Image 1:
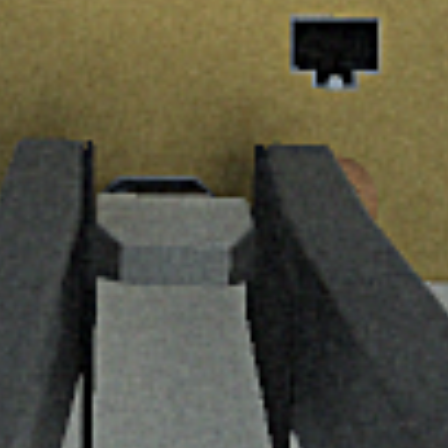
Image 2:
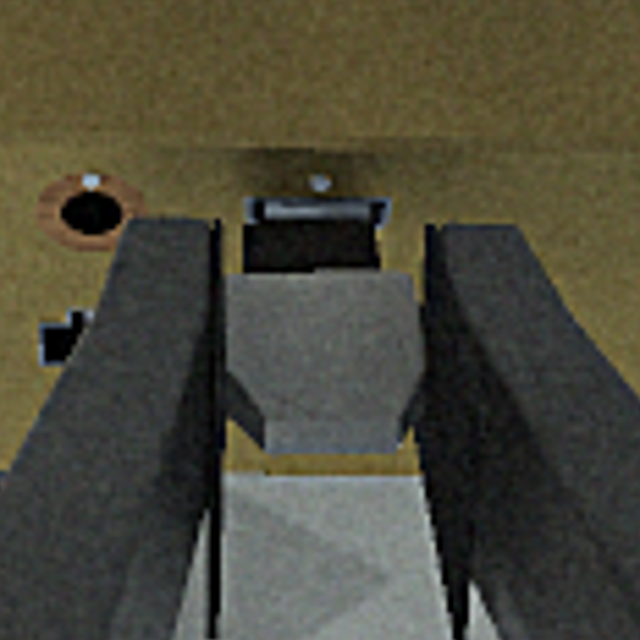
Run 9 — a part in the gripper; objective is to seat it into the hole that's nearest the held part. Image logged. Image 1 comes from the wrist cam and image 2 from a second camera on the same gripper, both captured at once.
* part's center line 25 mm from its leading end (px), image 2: [329, 415]
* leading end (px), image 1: [168, 203]
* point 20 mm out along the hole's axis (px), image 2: [326, 363]

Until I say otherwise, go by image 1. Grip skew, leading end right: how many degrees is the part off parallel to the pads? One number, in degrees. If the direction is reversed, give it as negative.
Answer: 2.4
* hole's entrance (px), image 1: [157, 198]
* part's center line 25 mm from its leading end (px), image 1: [174, 259]

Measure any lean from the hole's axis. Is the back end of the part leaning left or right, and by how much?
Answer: Left, 2.5°

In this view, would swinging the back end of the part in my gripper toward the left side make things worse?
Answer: Yes
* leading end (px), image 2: [306, 236]

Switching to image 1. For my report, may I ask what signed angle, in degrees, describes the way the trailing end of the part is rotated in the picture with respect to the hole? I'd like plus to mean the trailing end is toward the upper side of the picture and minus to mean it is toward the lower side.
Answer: -4.3°

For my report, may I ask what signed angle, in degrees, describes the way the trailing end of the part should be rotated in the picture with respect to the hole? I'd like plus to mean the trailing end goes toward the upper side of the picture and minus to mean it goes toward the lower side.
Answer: +4.3°
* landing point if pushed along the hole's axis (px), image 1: [167, 199]
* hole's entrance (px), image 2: [317, 216]

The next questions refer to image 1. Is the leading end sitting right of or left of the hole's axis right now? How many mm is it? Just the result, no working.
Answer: right, 1.3 mm
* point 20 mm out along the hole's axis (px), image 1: [167, 227]
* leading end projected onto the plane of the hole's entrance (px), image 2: [305, 215]
